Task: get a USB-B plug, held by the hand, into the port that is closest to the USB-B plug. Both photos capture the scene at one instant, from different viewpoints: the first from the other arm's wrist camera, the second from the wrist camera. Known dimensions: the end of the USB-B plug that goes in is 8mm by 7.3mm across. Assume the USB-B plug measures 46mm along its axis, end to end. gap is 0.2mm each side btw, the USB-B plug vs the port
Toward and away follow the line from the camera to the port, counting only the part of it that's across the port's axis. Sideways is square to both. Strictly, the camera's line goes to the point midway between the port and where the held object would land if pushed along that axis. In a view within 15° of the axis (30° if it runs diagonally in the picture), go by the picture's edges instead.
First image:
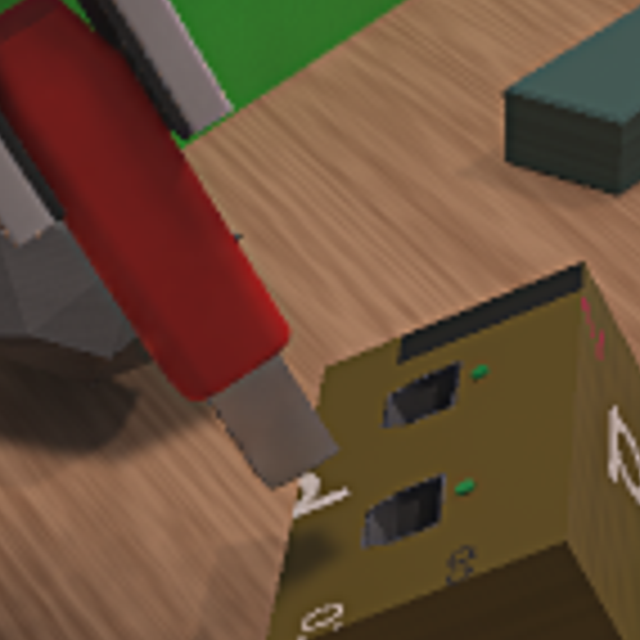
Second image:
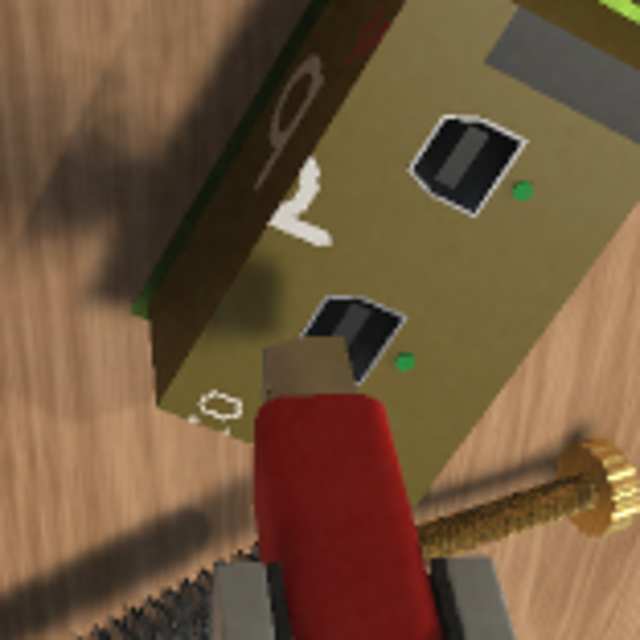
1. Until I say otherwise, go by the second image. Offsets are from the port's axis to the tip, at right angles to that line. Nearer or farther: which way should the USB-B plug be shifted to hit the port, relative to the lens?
Farther

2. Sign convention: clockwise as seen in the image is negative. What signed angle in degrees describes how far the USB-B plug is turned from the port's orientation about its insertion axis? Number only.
27

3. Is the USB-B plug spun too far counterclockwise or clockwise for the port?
Counterclockwise

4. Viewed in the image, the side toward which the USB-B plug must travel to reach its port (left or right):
Right

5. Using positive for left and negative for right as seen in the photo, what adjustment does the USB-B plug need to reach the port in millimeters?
-5 mm
